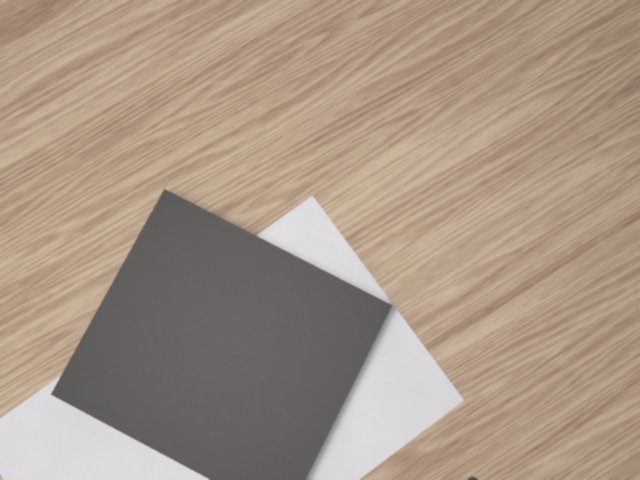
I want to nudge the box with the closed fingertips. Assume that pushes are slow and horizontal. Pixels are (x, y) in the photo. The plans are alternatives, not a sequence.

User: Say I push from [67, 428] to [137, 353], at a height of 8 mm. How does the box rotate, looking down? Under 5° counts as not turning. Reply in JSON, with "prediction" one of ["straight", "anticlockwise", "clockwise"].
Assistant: {"prediction": "clockwise"}

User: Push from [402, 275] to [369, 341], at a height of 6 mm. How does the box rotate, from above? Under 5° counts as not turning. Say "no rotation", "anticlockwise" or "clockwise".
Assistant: clockwise

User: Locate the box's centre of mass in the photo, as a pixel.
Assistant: [224, 349]

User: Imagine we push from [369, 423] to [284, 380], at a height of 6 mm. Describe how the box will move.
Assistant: It slides along with almost no turn.

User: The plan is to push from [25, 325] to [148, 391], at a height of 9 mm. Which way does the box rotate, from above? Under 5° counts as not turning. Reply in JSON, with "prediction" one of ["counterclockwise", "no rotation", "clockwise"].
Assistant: {"prediction": "counterclockwise"}

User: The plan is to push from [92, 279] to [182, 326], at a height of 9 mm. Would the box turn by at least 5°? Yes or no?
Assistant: No

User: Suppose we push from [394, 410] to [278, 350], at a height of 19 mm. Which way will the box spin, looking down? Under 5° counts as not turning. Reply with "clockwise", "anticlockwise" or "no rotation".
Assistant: anticlockwise

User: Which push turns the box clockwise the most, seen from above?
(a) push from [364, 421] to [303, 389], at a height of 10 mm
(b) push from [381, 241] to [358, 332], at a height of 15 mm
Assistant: (b)
